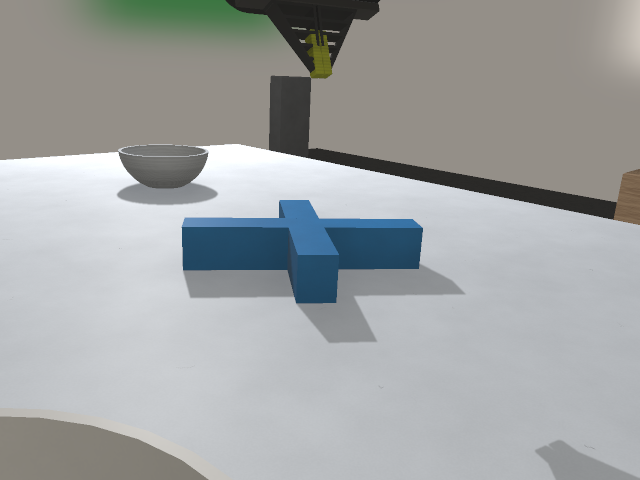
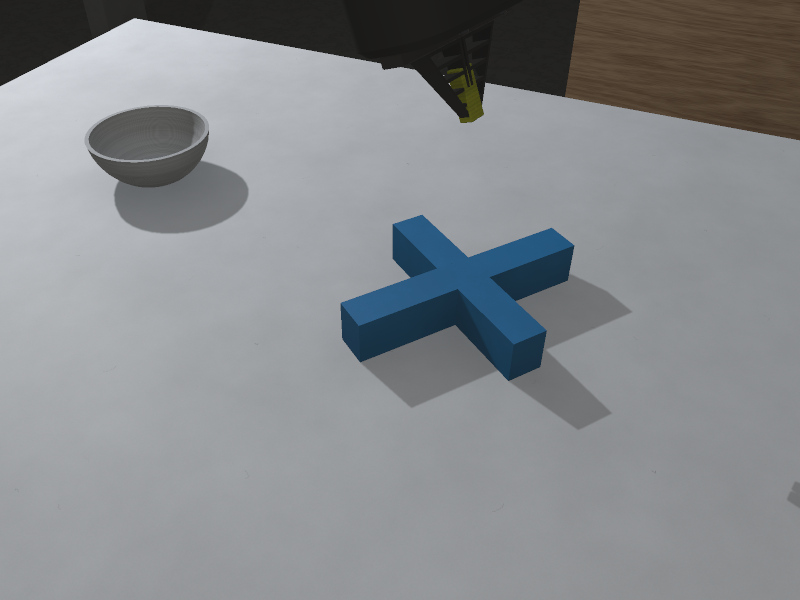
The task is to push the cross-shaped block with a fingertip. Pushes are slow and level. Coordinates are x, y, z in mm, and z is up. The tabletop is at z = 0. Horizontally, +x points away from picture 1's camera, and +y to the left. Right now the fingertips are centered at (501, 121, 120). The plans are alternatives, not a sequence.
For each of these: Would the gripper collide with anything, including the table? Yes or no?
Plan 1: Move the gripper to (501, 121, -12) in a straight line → Yes
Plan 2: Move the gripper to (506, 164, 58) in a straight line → No
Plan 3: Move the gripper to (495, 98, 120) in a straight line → No
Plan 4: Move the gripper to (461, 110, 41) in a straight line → No
